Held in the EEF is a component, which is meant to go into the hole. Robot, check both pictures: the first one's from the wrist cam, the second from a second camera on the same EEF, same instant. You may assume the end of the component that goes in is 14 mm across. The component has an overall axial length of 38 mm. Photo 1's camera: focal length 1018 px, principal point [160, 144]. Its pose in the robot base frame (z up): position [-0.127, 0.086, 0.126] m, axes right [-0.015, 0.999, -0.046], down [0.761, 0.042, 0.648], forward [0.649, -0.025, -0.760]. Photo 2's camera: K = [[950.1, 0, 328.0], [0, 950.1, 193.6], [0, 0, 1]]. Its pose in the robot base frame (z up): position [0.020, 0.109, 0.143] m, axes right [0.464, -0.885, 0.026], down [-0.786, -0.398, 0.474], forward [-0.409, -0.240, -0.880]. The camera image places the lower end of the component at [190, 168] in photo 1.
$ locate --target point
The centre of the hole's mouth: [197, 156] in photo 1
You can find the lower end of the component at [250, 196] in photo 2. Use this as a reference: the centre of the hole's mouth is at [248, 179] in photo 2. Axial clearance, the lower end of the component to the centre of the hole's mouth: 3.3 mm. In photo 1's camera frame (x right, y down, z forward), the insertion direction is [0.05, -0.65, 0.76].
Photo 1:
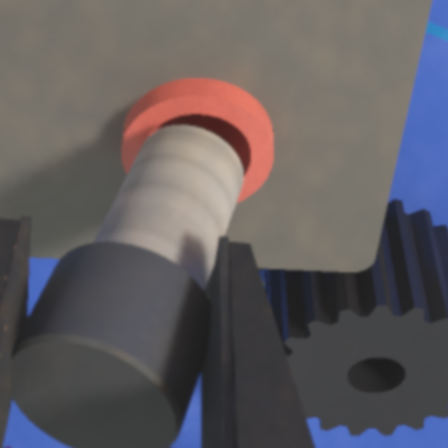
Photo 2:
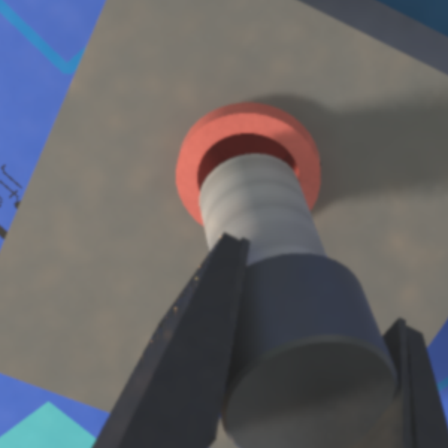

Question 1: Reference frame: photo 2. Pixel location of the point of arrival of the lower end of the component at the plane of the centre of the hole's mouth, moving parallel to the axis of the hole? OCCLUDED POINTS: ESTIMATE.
[251, 185]
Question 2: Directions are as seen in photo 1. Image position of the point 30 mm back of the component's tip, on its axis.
[116, 341]
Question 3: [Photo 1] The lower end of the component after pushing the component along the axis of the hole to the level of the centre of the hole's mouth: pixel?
[191, 152]
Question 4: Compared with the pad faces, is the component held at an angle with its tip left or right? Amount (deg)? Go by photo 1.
right, 14 degrees
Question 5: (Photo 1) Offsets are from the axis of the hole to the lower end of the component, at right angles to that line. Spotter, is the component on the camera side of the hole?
Yes
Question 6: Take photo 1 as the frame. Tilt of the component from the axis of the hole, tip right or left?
right
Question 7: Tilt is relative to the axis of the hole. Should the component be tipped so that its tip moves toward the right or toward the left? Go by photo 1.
Its tip should move toward the left.
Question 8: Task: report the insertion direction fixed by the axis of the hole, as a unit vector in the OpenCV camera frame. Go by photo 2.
[-0.03, -0.47, 0.88]
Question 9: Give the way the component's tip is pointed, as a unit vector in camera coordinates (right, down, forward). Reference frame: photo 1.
[0.29, -0.60, 0.74]
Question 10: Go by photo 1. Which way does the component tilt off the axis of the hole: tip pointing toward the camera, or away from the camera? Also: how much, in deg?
away, 1 degree
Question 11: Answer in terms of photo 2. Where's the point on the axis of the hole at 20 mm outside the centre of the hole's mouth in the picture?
[240, 255]
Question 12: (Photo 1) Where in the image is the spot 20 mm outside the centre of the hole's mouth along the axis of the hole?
[194, 267]
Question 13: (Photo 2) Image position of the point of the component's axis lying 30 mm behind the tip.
[295, 349]
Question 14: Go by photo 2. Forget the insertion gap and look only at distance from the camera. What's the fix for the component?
Move it toward the camera.
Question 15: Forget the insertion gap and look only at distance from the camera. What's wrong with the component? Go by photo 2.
Too far from the camera.
